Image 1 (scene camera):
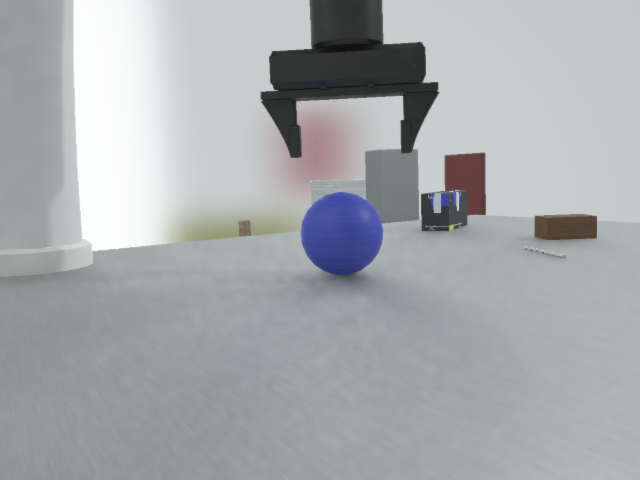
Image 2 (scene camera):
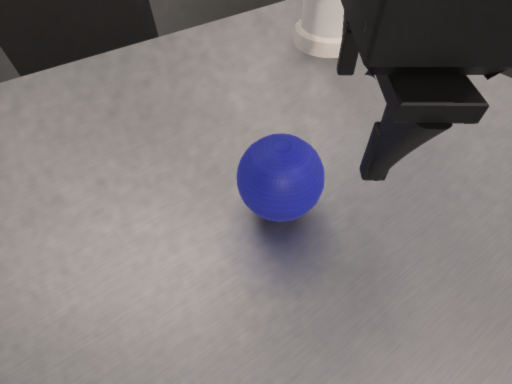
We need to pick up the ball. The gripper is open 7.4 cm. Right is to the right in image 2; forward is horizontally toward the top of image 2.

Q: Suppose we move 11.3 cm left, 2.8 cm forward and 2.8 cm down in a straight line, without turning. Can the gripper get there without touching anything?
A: Yes.
